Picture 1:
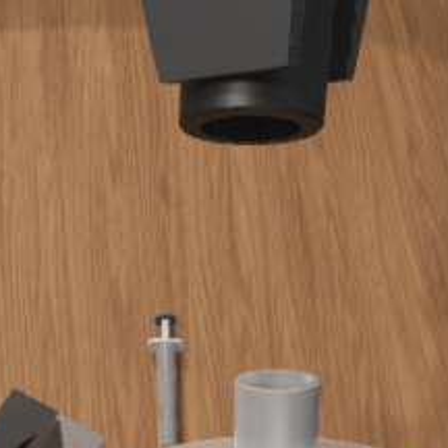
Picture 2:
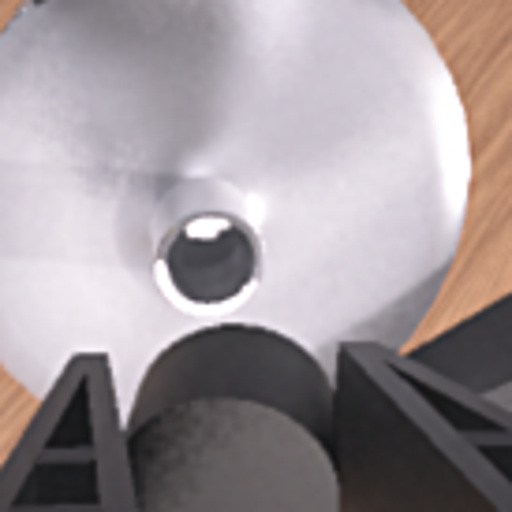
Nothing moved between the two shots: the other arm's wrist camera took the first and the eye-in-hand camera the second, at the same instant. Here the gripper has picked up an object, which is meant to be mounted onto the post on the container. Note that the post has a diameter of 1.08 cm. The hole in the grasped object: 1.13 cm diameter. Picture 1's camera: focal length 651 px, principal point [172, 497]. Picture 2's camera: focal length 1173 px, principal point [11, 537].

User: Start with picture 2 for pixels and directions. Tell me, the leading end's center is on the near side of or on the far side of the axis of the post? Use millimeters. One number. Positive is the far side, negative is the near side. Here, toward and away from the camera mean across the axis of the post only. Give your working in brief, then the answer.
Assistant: Picture 2: leading end at [233, 416], post at [210, 264]
Picture 1: leading end at [250, 129], post at [277, 378]
Let g be the gap along the axis, d the offset away from picture 2's camera, and s the offset to the right in picture 2
s ≈ -0.8 mm
In picture 2 it looks 12.1 mm out along the axis: 0.3 g + 0.95 d + 0.01 s = 12.1
In picture 1 it looks 27.1 mm out along the axis: 0.97 g + 0.03 d - 0.25 s = 27.1
Solving: g = 27.6 mm, d = 4.0 mm
So: +4.0
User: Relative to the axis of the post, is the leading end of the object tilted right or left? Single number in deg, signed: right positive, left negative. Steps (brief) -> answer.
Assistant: Leading end at [233, 416]
10 mm back along its center line: [224, 473]
If it were straight, that would be at [245, 472]
The difference has a component of 20.3 px left
At about 14.03 px/mm, that's 20.3 / 14.03 = 1.4 mm
Its tail end leans asin(1.4 / 10) = 8° that way, so its leading end points right
So: +8
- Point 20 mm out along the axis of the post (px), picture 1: [282, 204]
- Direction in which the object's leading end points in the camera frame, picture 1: [-0.03, 0.96, 0.29]
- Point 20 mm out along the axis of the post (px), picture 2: [226, 335]
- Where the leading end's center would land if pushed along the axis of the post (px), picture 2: [209, 302]
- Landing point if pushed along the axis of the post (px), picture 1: [247, 376]
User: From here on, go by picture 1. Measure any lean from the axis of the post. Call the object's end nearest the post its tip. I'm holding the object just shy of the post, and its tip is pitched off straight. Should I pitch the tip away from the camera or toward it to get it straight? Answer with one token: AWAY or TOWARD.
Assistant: AWAY
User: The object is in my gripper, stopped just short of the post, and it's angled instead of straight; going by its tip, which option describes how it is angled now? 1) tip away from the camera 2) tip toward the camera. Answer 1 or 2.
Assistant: 2
